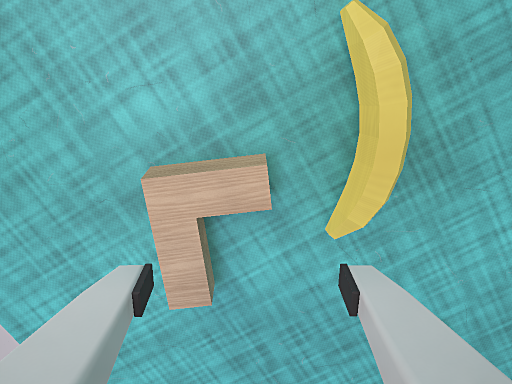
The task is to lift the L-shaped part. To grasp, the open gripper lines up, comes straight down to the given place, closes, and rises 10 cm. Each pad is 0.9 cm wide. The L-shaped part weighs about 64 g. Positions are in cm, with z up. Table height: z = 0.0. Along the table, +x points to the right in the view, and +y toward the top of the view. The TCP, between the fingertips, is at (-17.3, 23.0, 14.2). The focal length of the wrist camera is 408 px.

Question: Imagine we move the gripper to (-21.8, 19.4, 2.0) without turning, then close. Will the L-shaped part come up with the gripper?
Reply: Yes

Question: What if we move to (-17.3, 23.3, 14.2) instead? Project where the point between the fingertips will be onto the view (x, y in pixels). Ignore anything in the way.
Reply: (246, 267)

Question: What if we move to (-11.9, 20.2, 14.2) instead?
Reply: (399, 342)

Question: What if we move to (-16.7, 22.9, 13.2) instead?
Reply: (264, 262)

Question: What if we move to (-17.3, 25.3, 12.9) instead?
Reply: (246, 194)

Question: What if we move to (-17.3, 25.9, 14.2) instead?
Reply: (245, 191)

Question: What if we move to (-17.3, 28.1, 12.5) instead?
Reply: (245, 111)

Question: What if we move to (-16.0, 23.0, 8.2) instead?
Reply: (274, 205)

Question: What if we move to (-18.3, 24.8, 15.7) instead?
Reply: (209, 247)
